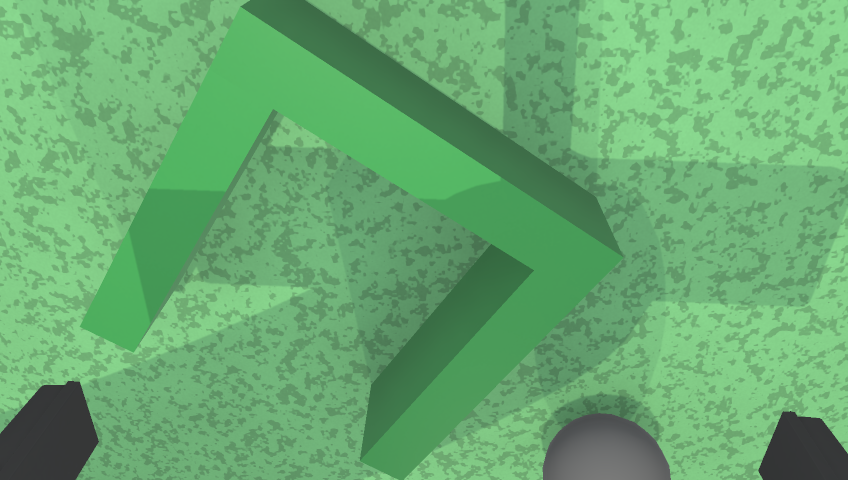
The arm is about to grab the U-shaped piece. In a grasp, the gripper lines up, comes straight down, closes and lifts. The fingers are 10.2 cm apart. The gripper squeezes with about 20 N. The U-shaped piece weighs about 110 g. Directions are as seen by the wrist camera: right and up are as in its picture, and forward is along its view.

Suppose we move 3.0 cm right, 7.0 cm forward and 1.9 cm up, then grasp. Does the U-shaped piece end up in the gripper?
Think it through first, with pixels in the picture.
Open fingertips: (343, 266) and (736, 281)
Their height above the table: 1.9 cm
Way in: clear.
The fingers overlap it by 1.3 cm from their tips.
Width at the pads: 2.4 cm
Once gripped, the pads press on it head-on.
Weight: about 110 g
Center of mass: (368, 230), 4.7 cm horizontally from the middle of where it's gripped
The pads can hold that.
Answer: Yes.
